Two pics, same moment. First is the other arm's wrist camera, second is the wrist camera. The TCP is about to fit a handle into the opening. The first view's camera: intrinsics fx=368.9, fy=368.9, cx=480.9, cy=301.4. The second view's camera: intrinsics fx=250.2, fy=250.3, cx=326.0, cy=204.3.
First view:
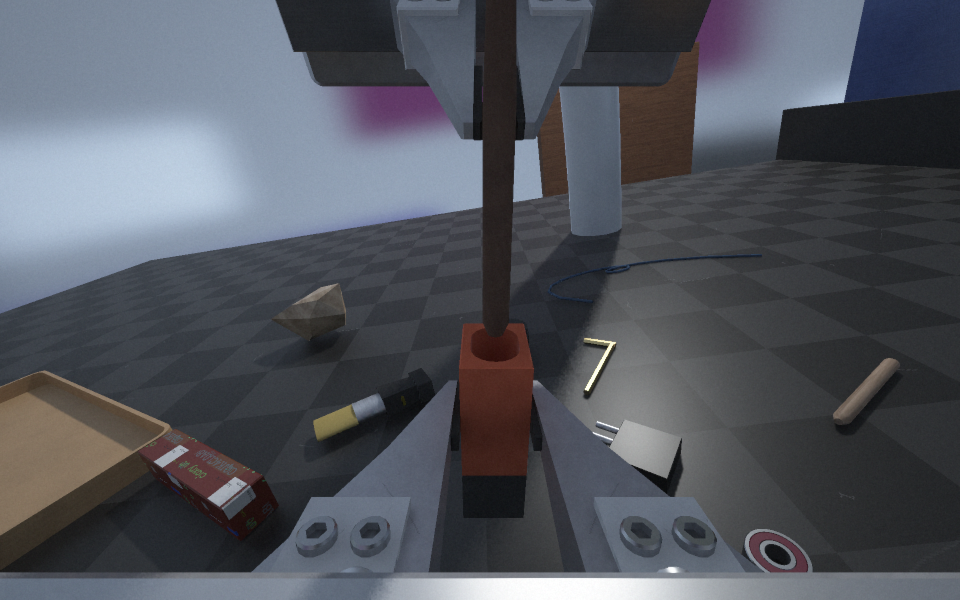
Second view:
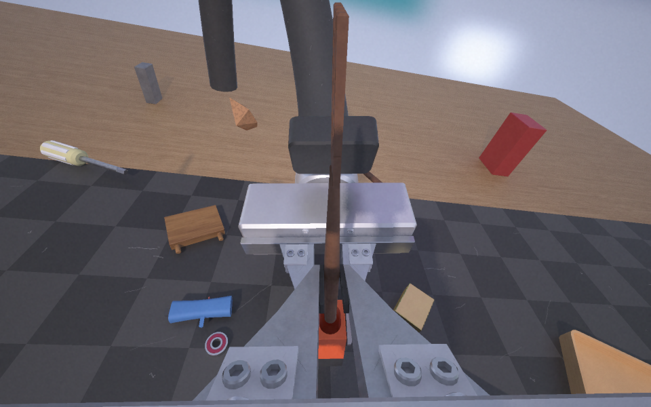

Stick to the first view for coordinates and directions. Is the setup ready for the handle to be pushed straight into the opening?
Yes. It's lined up and straight, so slide it straight in.

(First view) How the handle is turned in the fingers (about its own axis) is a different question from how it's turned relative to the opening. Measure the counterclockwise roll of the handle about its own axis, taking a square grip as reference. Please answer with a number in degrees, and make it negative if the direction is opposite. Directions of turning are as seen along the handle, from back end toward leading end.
0.0

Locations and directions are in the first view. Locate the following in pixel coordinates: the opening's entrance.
[494, 343]

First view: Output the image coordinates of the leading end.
[495, 330]

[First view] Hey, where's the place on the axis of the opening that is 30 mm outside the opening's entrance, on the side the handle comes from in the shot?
[496, 232]

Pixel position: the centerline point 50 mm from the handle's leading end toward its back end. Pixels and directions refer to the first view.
[498, 119]

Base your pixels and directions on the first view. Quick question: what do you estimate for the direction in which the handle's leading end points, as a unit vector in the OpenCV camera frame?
[0.00, 0.91, 0.41]

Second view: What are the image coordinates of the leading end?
[330, 315]

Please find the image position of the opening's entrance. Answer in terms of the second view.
[330, 318]

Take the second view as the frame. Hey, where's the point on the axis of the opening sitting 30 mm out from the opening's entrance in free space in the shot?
[330, 294]

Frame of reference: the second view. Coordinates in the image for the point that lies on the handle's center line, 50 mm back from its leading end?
[331, 268]

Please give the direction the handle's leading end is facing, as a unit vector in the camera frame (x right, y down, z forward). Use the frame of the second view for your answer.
[0.00, 0.73, 0.69]

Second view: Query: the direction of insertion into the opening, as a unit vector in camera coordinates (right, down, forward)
[0.00, 0.73, 0.69]

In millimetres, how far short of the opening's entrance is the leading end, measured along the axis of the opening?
3.8 mm

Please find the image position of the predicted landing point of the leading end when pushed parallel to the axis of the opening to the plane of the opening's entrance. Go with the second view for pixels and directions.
[330, 318]

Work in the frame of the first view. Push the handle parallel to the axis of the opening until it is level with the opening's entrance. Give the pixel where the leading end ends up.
[494, 343]

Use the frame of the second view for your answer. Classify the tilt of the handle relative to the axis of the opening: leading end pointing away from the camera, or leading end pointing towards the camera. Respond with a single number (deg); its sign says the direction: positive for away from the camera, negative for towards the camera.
0.0
